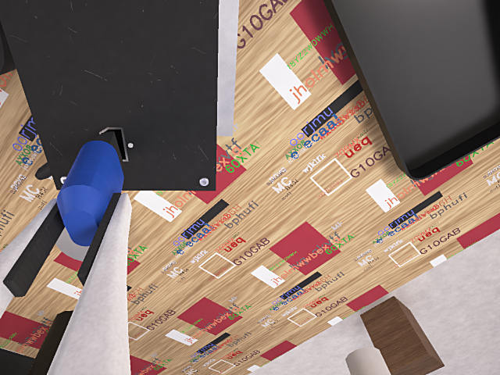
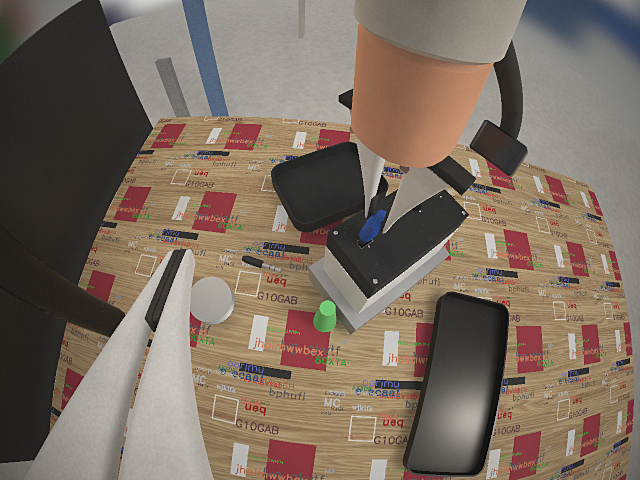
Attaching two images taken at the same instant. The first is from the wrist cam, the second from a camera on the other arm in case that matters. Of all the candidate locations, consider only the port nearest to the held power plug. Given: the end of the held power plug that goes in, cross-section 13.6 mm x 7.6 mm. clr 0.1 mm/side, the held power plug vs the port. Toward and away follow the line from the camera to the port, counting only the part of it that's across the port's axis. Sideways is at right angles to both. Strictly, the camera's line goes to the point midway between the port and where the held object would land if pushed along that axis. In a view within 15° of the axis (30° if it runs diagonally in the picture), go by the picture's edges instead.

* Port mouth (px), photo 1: (113, 144)
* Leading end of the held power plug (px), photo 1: (108, 147)
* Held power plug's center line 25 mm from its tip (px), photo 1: (98, 179)
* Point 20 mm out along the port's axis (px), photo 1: (98, 168)
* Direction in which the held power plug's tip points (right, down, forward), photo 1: [-0.25, -0.53, 0.81]
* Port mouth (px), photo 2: (364, 241)
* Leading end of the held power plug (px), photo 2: (364, 238)
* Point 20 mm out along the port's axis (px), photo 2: (368, 231)
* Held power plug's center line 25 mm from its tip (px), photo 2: (371, 228)
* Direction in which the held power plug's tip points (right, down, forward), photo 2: [-0.13, 0.34, 0.93]
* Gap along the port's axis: 3.2 mm
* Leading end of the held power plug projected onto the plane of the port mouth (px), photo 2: (363, 240)
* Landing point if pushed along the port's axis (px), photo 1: (111, 144)
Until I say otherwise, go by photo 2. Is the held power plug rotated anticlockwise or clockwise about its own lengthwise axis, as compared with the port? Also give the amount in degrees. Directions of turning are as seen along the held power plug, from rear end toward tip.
6° anticlockwise
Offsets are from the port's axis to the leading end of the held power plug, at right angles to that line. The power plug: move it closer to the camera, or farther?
Closer
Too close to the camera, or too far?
Too far.
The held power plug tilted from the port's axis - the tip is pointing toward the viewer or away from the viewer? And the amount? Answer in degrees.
4° away
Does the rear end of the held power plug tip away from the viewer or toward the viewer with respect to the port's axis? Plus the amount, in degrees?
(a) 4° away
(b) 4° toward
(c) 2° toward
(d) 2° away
b
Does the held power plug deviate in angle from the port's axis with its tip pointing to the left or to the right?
Left
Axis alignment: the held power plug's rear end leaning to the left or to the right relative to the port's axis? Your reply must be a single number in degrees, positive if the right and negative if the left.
7
